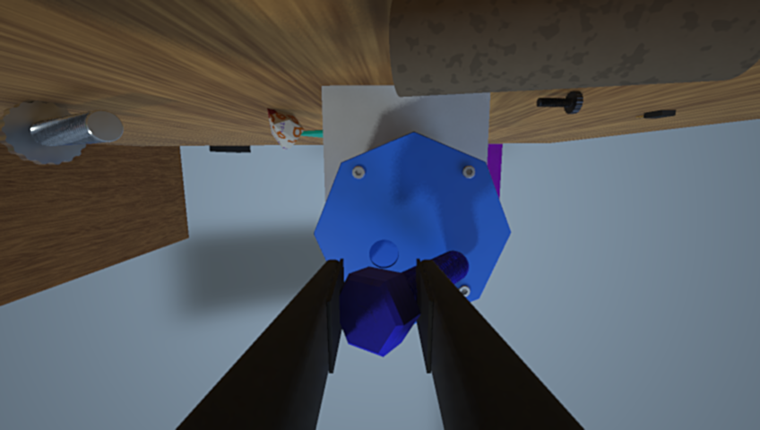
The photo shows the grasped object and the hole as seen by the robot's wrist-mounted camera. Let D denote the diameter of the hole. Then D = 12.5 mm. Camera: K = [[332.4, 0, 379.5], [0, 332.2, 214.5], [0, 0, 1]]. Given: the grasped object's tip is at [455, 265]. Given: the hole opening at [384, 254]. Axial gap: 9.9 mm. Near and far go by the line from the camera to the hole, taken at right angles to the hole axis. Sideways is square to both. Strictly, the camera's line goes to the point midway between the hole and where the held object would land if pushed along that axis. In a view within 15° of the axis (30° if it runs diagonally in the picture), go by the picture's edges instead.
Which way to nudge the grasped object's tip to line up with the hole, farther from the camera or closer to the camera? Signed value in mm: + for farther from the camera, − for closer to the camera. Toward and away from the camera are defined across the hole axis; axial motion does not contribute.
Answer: -12.3
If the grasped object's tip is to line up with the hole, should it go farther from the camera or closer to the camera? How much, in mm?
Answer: 12.3 mm closer
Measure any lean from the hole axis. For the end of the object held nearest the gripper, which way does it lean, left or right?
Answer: left
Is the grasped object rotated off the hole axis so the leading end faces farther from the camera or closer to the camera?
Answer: farther
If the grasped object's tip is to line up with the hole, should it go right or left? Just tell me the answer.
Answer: left
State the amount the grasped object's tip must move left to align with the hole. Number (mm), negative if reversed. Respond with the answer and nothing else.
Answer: +24.9
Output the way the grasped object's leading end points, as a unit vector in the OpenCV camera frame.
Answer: [0.56, -0.08, 0.83]
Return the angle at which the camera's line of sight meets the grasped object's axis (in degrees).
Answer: 25
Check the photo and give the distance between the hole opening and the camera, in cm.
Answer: 14.1 cm
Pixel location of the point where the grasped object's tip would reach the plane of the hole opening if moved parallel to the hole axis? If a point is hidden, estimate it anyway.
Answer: [449, 257]
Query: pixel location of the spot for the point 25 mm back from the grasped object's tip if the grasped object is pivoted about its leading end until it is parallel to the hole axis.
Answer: [473, 289]
